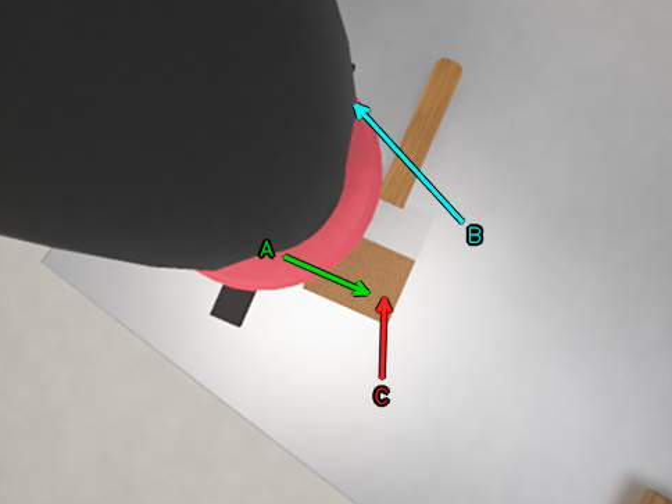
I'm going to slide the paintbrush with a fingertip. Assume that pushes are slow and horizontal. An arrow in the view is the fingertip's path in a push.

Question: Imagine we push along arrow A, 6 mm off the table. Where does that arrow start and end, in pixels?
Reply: From (285, 256) to (366, 292)

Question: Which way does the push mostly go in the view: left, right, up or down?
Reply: right

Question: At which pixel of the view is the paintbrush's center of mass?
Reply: (385, 213)

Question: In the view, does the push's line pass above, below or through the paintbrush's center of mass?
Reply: Below it

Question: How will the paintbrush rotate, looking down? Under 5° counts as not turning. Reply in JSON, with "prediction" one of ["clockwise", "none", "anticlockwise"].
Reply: {"prediction": "anticlockwise"}
